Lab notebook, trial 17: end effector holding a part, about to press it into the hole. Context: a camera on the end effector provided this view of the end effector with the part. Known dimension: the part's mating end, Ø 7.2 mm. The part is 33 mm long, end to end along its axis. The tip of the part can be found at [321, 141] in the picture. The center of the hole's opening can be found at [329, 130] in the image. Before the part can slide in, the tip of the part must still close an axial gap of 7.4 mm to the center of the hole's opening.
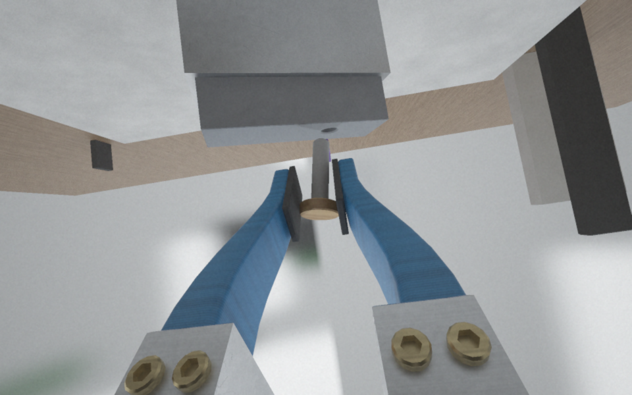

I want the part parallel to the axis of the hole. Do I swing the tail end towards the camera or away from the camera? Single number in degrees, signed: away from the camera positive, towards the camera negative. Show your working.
If it were straight, the part would be seen about 75° from end-on
It's seen about 59° from end-on
Its tail end leans 75 - 59 = 16° towards the camera, so its tip points away from the camera
=> 16

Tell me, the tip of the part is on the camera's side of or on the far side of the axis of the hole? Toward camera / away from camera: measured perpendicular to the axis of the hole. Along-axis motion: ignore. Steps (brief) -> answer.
Tip at [321, 141], hole at [329, 130]
Gap along the axis ≈ 7.4 mm
Pushed straight in, it lands at [318, 124]
Its miss has a component of 7.7 px towards the camera
Scale that way ≈ 0.65 px/mm
Offset = 7.7 / 0.65 = 11.8 mm
=> Camera's side

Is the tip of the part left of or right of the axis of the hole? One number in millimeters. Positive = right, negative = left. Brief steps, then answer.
Tip at [321, 141], hole at [329, 130]
Gap along the axis ≈ 7.4 mm
Pushed straight in, it lands at [318, 124]
Its miss has a component of 9.3 px left
Scale that way ≈ 2.19 px/mm
Offset = 9.3 / 2.19 = 4.2 mm
=> -4.2

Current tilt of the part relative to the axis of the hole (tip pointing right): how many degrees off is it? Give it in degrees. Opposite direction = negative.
8
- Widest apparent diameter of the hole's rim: 16 px
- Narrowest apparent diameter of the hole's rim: 5 px
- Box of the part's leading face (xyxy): [315, 138, 327, 144]
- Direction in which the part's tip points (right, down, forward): [0.03, -0.93, 0.36]
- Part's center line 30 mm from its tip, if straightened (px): [331, 209]
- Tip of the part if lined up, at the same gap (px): [331, 146]
